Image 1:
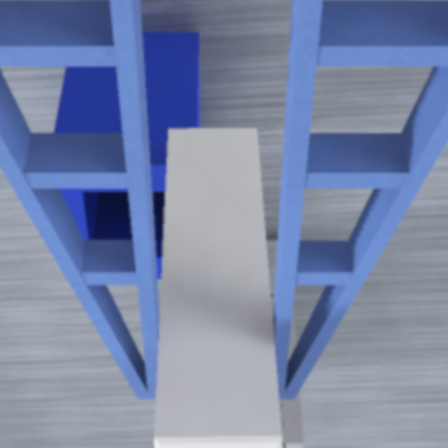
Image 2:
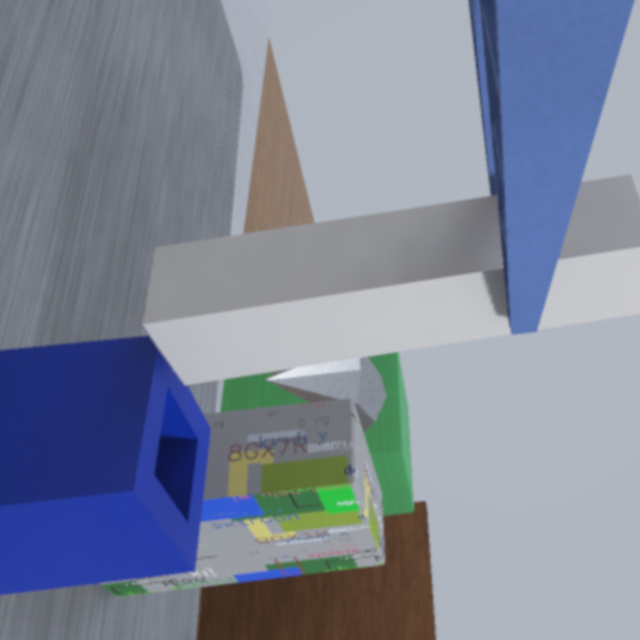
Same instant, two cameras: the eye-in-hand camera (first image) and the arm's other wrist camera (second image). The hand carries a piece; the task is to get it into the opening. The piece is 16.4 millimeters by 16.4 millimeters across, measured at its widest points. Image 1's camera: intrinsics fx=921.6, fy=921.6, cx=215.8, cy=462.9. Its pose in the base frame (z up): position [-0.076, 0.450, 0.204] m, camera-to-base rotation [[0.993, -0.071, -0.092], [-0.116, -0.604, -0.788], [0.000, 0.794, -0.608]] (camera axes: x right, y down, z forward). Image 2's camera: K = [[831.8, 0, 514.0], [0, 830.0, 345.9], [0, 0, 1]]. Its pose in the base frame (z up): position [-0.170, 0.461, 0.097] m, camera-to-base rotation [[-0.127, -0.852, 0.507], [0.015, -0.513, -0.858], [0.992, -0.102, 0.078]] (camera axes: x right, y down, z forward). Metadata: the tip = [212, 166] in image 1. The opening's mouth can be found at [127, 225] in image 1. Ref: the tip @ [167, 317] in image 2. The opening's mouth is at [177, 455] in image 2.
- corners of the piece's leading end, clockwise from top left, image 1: [172, 130], [253, 129], [251, 201], [174, 201]
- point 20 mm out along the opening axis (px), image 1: [121, 292]
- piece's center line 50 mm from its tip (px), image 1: [215, 337]
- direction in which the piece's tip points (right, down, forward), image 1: [-0.01, -0.74, 0.67]
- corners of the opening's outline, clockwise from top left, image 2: [167, 385], [198, 439], [188, 523], [153, 474]
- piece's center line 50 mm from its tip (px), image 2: [467, 270]
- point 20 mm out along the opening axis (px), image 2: [300, 441]
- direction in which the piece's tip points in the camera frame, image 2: [-0.99, 0.16, -0.02]
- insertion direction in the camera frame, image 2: [-0.99, 0.10, -0.08]
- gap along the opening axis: 0.08 cm
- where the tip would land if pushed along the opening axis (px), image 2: [162, 318]
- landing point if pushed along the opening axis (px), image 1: [212, 164]
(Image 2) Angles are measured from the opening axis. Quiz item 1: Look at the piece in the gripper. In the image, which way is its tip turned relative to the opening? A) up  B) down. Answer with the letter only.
B
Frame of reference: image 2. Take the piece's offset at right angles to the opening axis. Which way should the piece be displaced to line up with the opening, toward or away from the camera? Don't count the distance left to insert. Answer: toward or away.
away
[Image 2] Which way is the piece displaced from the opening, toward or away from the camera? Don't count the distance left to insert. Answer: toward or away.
toward
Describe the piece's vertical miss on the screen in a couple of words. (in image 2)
Too far up
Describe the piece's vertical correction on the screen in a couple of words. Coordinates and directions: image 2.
Move it down
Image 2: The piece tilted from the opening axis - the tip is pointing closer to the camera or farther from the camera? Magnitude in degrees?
farther, 3.1°
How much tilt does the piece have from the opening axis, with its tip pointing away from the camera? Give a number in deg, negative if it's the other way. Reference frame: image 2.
3.1
